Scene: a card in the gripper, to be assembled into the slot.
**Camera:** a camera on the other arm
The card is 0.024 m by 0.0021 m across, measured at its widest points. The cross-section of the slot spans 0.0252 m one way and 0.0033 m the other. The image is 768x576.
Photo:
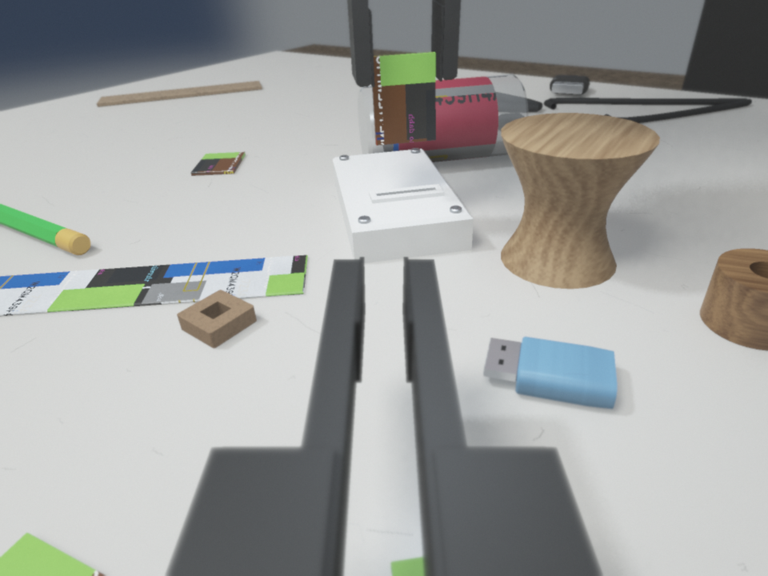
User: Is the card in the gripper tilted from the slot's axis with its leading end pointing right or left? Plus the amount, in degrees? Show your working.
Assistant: Leading end at [405, 142]
30 mm back along its center line: [403, 60]
If it were straight, that would be at [404, 61]
The difference has a component of 1.1 px left
At about 2.73 px/mm, that's 1.1 / 2.73 = 0.4 mm
Its upper end leans asin(0.4 / 30) = 1° that way, so its leading end points right
Answer: Right, 1 degree
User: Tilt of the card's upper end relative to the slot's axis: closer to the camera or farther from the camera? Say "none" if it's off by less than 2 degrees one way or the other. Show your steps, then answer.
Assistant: If it were straight, the card would be seen about 72° from end-on
It's seen about 77° from end-on
Its upper end leans 77 - 72 = 5° farther from the camera, so its leading end points closer to the camera
Answer: Farther
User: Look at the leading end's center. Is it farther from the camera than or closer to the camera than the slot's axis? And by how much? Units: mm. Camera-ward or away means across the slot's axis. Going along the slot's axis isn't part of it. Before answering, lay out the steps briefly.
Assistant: Leading end at [405, 142], slot at [406, 191]
Gap along the axis ≈ 20.6 mm
Pushed straight in, it lands at [406, 191]
Its miss has a component of 0.1 px closer to the camera
Scale that way ≈ 0.95 px/mm
Offset = 0.1 / 0.95 = 0.1 mm
Answer: Closer, 0.1 mm
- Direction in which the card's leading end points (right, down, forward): [0.05, 0.88, 0.48]
